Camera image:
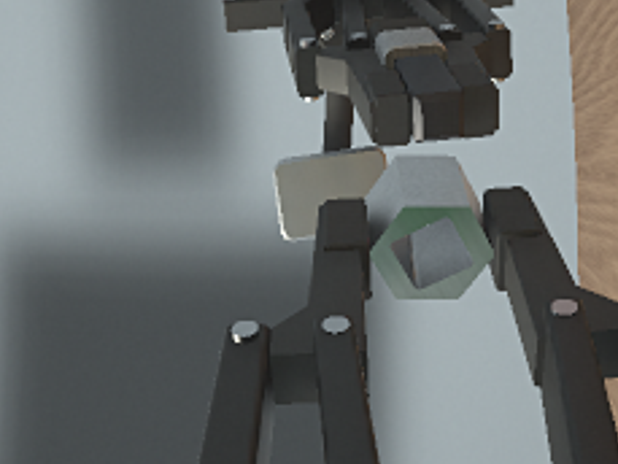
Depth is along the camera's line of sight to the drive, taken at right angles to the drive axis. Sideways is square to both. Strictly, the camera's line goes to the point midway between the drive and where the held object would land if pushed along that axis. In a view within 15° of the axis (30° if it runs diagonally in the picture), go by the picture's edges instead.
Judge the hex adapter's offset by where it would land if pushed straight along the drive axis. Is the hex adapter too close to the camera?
No.
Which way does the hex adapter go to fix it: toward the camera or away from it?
Toward the camera, 4.0 mm.
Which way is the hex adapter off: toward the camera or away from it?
Away from the camera, 4.0 mm.
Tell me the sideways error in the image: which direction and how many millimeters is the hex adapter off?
Left, 12.0 mm
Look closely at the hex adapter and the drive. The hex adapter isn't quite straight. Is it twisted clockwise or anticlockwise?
anticlockwise
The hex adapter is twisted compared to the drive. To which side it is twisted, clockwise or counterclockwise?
Counterclockwise
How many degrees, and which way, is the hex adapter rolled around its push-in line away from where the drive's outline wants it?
25° counterclockwise.
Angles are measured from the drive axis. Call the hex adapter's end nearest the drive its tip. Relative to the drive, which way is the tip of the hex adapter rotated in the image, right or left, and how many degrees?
Right, 6 degrees
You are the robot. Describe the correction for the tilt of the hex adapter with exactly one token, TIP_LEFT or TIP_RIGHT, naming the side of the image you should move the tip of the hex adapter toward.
TIP_LEFT
